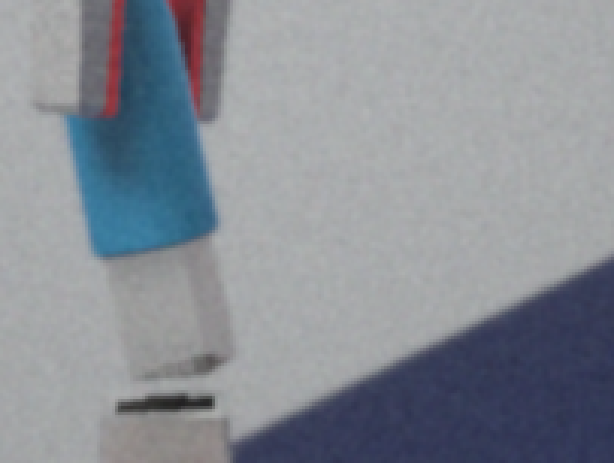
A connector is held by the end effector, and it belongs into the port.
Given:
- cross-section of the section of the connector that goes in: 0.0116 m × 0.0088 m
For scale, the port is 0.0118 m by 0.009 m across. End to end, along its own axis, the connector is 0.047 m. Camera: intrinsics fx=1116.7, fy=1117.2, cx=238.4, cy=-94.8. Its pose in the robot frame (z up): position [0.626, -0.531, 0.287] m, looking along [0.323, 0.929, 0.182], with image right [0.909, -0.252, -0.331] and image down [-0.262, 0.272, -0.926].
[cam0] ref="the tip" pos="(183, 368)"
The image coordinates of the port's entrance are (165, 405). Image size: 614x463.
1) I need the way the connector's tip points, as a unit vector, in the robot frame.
[-0.09, 0.06, -0.99]

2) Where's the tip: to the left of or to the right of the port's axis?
Right

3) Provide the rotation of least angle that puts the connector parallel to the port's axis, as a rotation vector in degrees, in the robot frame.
[0, 12, 1]

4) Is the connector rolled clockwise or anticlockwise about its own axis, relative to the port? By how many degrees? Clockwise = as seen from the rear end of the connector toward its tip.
Clockwise, 34 degrees

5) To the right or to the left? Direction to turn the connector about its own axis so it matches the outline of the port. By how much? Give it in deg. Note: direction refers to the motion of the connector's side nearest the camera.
Right, 34 degrees

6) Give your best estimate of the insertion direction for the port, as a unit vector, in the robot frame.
[-0.29, 0.06, -0.95]
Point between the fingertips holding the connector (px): (131, 118)
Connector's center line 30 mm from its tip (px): (130, 122)
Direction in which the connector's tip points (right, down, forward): [0.23, 0.96, -0.15]
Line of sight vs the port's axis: 78 degrees
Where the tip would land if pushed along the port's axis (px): (184, 404)
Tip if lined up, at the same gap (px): (164, 369)
